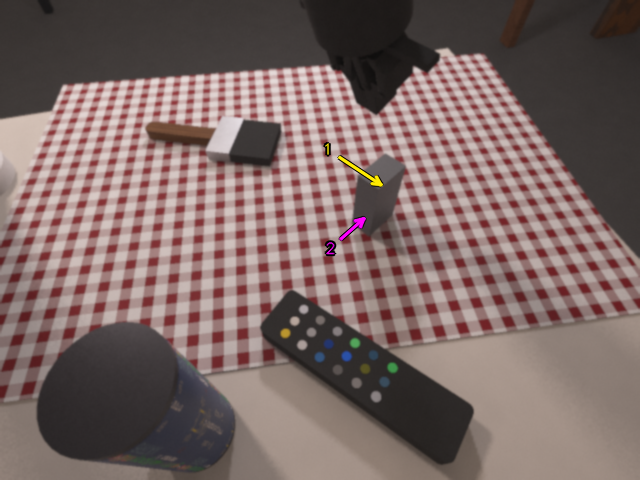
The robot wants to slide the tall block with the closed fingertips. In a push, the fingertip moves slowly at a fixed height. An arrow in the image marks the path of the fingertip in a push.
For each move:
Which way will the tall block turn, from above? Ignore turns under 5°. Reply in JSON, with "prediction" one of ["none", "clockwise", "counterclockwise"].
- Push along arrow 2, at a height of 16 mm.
{"prediction": "none"}
